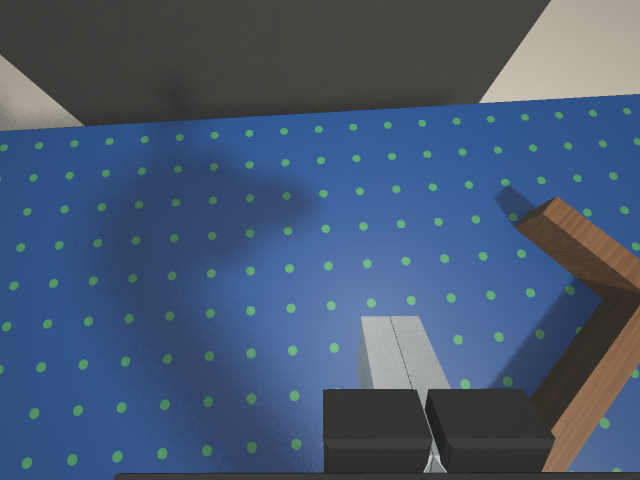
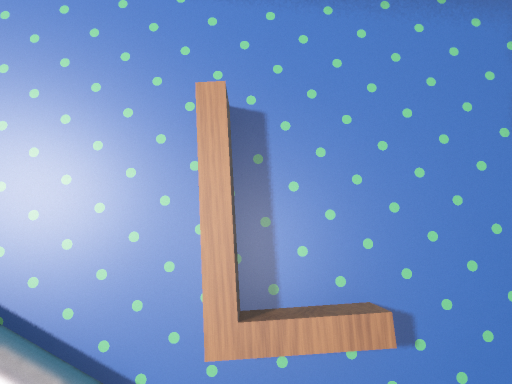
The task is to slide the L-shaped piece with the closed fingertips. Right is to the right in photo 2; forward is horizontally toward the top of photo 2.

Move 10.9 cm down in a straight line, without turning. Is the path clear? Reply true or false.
true
